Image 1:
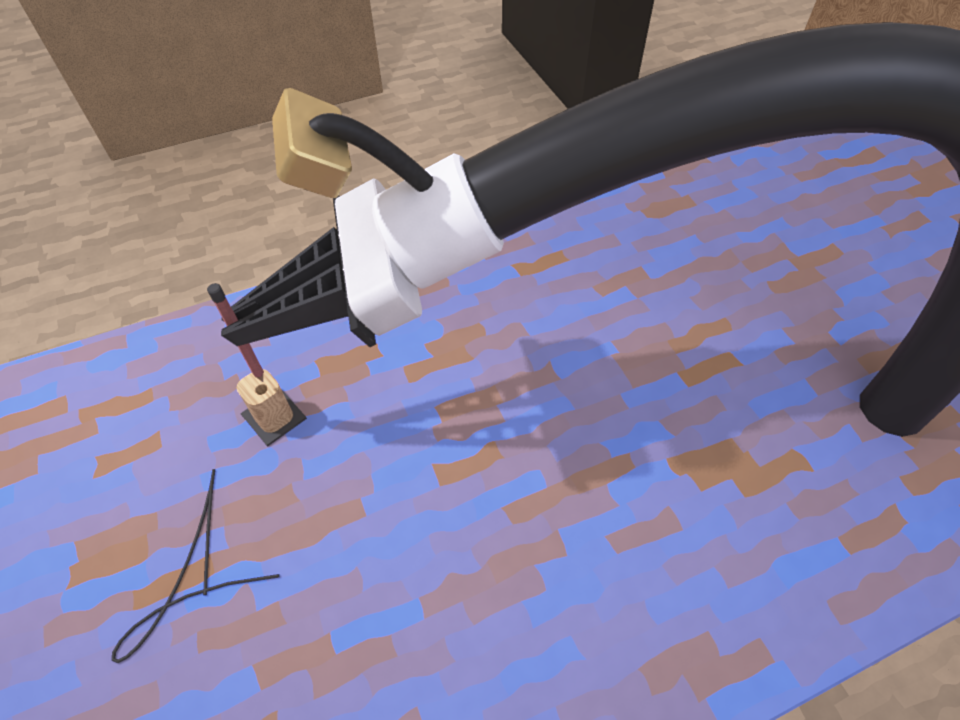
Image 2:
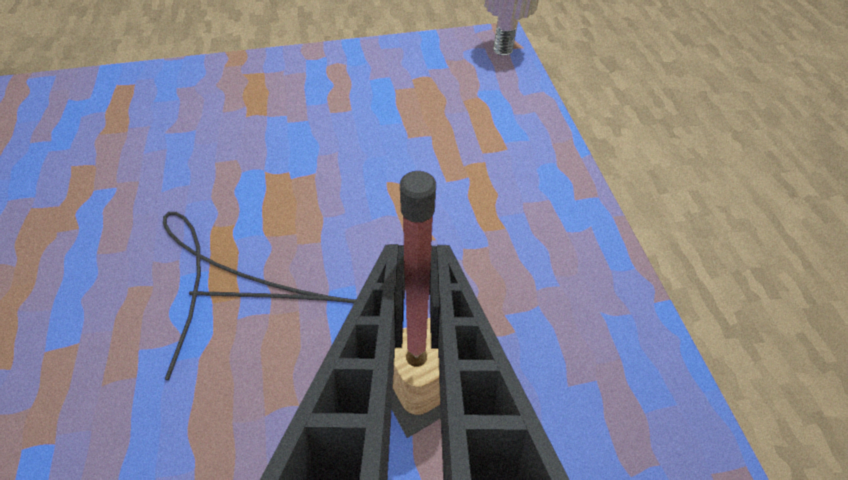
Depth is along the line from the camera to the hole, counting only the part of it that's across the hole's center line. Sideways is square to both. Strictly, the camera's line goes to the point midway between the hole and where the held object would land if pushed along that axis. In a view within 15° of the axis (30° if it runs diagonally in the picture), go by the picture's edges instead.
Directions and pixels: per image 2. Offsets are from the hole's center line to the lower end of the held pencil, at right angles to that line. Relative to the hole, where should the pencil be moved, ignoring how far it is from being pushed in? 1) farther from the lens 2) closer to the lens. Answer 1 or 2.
1
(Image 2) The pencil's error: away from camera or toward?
Toward the camera.
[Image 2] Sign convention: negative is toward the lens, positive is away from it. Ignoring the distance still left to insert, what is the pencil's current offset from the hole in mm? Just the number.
-4
